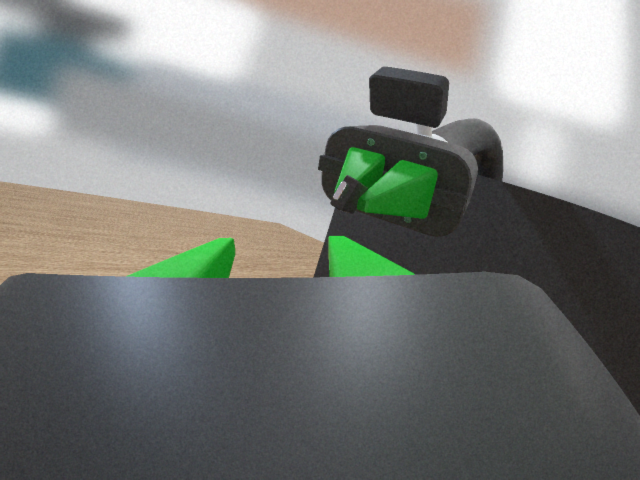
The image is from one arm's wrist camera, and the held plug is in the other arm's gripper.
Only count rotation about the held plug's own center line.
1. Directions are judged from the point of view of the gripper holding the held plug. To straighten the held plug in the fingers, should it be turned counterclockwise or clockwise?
Clockwise
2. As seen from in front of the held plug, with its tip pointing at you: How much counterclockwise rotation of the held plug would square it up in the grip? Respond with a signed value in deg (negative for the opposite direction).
13.1
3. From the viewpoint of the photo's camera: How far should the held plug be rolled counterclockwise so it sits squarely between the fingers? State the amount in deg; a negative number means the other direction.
13.1
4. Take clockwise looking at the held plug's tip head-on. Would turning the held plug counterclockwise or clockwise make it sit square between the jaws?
Counterclockwise
